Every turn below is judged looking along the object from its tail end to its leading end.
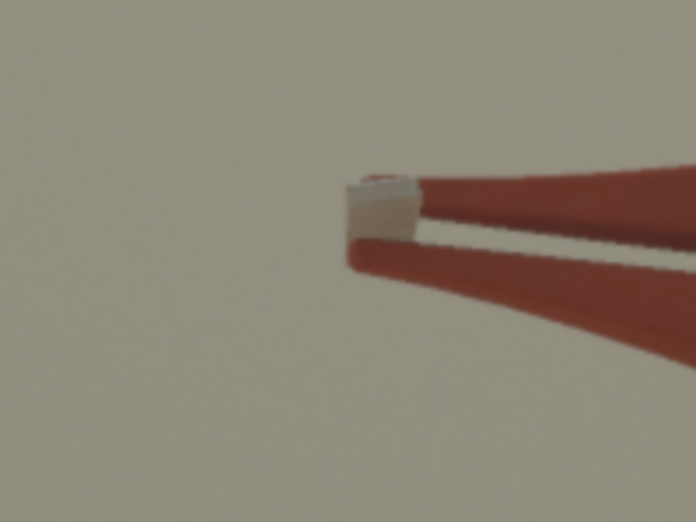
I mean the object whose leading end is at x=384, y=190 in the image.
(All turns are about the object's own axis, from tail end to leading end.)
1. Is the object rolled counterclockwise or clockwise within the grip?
Clockwise

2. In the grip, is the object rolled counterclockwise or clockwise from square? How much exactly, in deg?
11° clockwise
